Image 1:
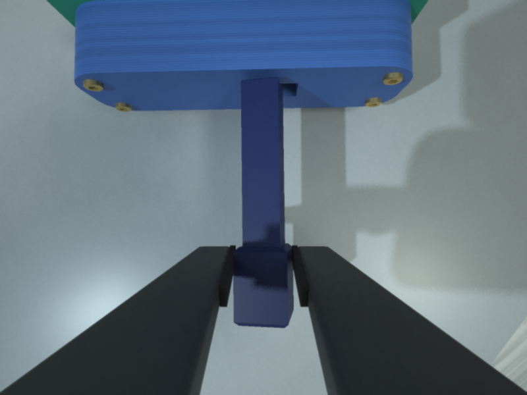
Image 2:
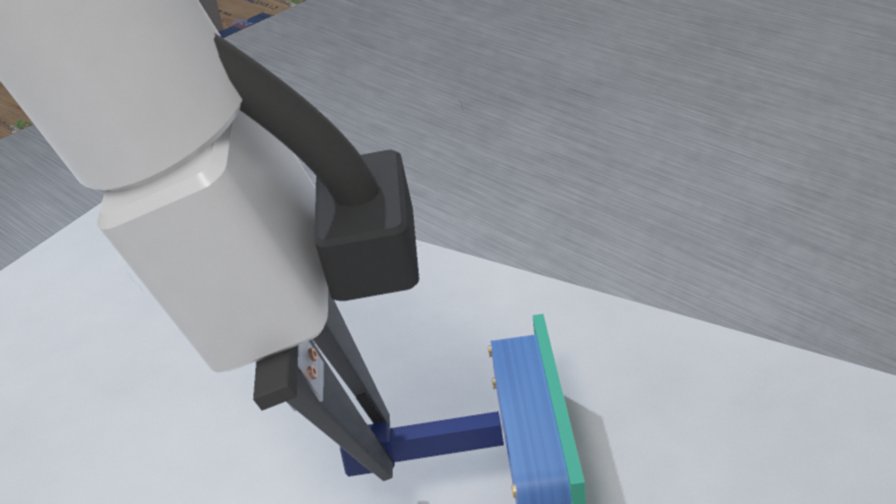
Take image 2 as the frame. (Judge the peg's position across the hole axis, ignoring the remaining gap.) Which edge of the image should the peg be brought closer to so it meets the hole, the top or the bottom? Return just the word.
bottom
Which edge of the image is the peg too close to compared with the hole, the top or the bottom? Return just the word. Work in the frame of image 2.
top
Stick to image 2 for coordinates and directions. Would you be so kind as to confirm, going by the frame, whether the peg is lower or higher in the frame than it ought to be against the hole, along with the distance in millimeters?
Higher, 7.8 mm
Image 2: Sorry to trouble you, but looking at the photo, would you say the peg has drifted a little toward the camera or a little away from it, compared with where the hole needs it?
toward
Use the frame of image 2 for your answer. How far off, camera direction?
1.6 mm too close to the camera.
